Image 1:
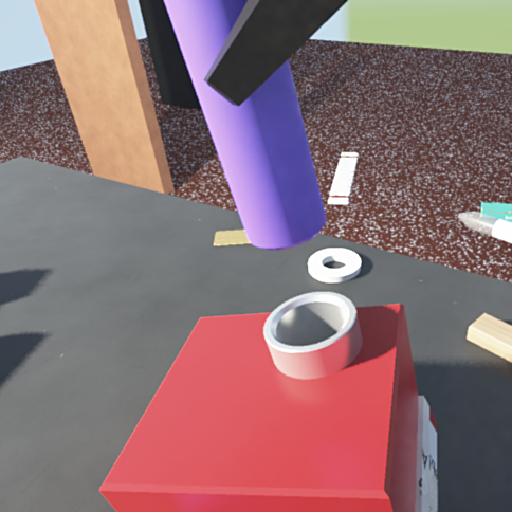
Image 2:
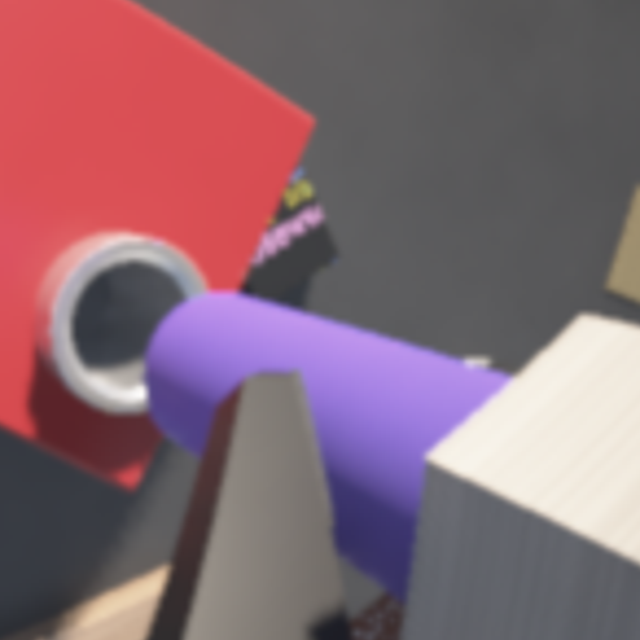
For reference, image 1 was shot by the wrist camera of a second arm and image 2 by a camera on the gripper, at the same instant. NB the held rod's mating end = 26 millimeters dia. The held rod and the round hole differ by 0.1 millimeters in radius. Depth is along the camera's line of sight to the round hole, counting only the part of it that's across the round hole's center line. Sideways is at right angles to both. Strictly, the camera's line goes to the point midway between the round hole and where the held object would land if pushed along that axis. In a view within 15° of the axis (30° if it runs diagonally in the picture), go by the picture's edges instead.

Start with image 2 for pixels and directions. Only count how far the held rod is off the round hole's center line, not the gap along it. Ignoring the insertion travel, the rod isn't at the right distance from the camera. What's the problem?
It's too far from the camera.
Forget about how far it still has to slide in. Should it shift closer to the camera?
Yes
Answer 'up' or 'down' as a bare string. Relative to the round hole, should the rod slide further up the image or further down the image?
up
